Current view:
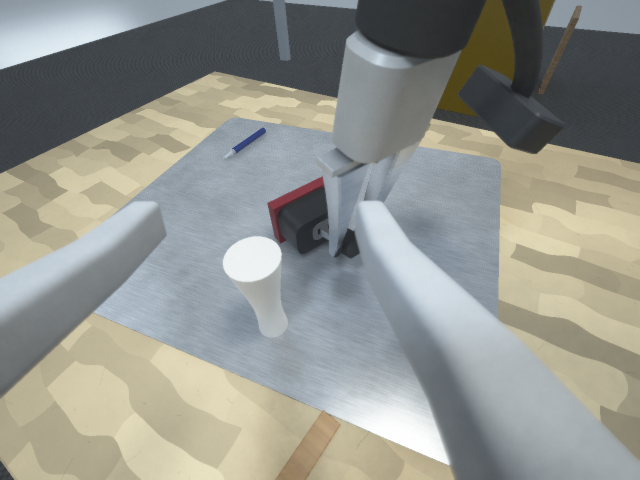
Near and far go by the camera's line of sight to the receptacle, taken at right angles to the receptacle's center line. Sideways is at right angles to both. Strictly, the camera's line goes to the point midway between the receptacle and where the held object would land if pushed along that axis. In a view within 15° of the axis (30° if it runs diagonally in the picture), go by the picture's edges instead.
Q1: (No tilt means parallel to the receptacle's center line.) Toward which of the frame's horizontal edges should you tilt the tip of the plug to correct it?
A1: Toward the top edge

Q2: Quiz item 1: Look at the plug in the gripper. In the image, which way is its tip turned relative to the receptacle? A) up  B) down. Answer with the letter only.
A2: B

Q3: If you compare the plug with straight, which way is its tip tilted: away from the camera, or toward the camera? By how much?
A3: Away from the camera, 10.5 degrees
